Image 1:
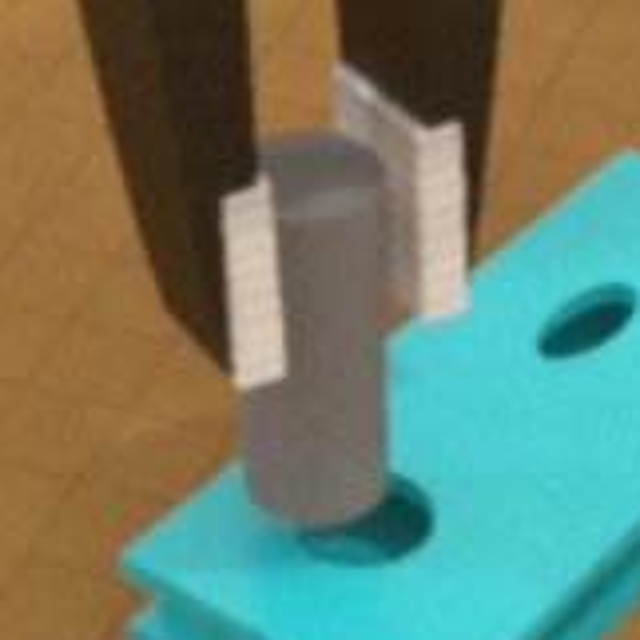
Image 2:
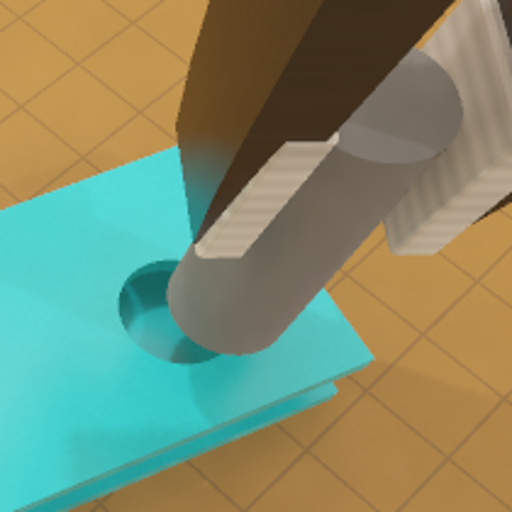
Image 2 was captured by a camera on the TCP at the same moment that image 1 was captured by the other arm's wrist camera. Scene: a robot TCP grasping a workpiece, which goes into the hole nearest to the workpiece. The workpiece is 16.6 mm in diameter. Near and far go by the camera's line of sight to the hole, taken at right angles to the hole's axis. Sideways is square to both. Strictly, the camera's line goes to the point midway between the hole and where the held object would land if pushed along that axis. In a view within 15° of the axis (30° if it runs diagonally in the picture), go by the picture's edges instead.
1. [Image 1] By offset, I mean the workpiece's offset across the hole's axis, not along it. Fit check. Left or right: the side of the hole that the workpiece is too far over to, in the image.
Left
